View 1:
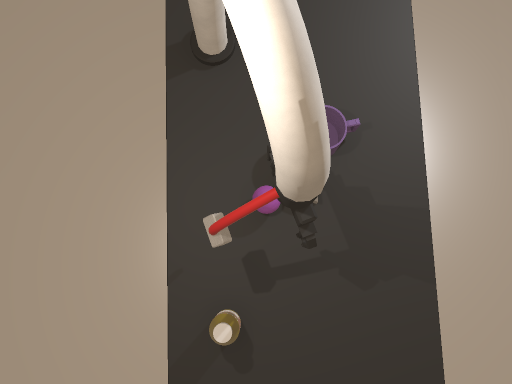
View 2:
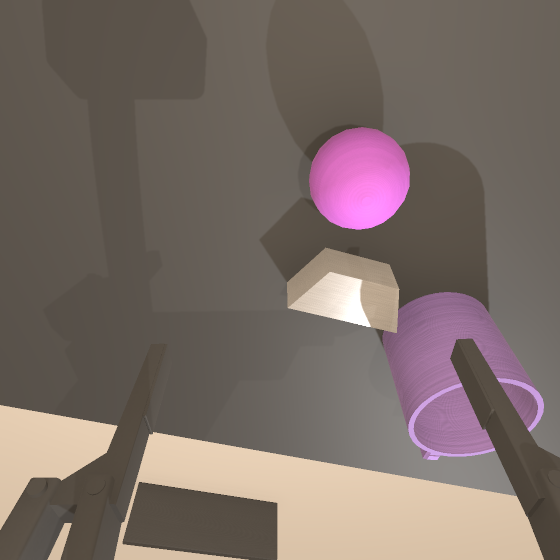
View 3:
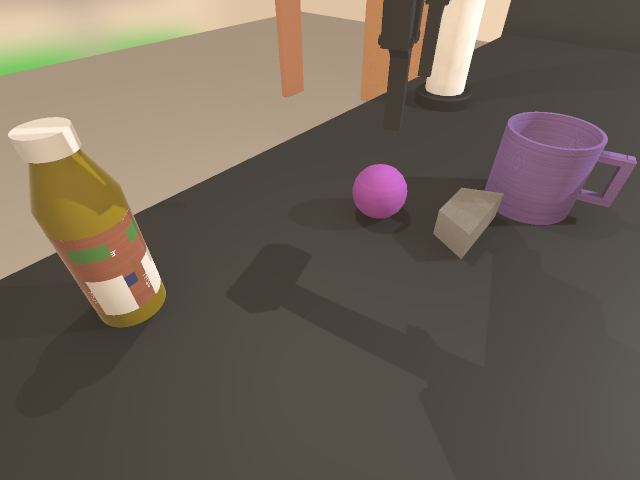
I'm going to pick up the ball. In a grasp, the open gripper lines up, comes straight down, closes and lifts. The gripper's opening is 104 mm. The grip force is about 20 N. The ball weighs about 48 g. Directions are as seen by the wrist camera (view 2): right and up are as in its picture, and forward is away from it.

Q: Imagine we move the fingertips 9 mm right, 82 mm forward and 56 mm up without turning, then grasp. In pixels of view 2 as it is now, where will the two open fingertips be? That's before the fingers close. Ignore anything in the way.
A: (224, 229) and (407, 226)

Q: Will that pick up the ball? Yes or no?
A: No

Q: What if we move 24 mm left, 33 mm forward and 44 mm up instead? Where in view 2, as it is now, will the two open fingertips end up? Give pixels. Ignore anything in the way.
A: (136, 241) and (367, 237)

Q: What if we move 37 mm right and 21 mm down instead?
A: (270, 409) and (553, 405)

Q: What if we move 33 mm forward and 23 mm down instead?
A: (189, 390) and (422, 387)

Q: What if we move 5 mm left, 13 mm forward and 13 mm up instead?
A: (165, 313) and (425, 309)
